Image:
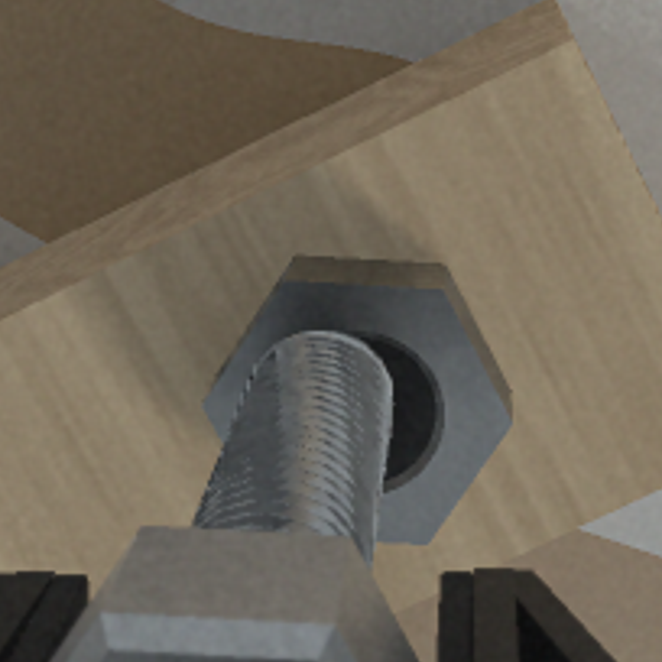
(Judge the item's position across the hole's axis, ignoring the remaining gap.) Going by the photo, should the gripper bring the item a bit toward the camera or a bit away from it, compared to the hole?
A bit away from the camera, 1 mm.
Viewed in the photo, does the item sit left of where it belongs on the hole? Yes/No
Yes
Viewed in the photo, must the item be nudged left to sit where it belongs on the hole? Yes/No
No
